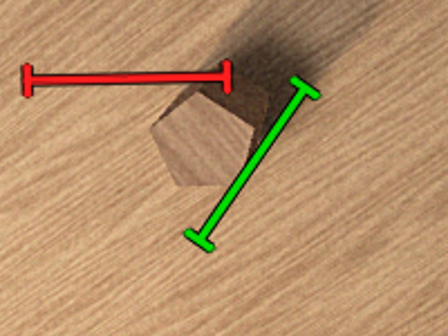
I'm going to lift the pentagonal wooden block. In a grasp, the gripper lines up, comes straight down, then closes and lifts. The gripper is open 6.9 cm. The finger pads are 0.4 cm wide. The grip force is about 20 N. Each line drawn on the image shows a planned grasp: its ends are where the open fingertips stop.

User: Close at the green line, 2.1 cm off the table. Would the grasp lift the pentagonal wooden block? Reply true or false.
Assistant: false
